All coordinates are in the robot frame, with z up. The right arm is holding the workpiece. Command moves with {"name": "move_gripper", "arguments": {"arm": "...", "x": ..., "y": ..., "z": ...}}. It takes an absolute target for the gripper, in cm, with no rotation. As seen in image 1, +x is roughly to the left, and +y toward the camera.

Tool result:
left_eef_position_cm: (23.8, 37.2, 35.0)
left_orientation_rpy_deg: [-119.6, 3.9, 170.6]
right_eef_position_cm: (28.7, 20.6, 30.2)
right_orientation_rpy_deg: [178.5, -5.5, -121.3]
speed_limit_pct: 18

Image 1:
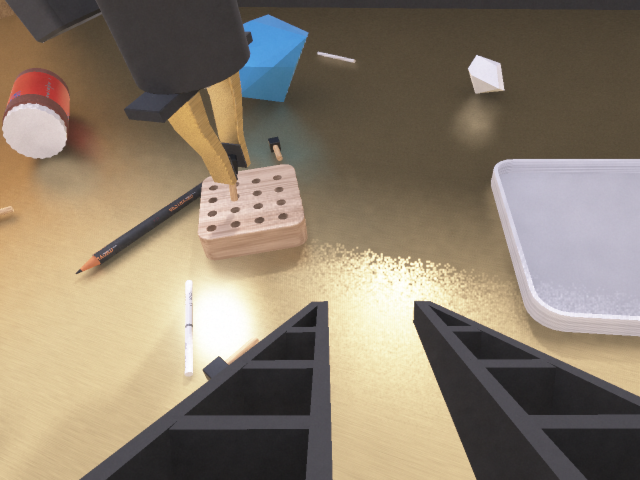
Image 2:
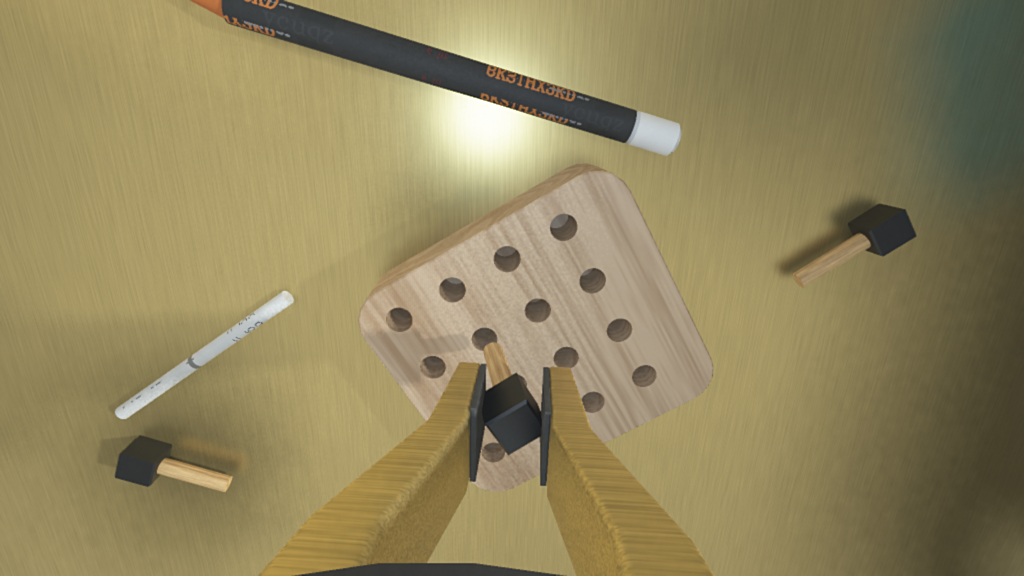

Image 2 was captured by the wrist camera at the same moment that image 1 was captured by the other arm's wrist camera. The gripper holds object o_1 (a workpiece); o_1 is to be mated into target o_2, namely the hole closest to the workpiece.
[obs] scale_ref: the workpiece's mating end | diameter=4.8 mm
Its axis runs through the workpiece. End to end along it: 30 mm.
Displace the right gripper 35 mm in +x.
{"name": "move_gripper", "arguments": {"arm": "right", "x": 32.2, "y": 20.6, "z": 30.2}}
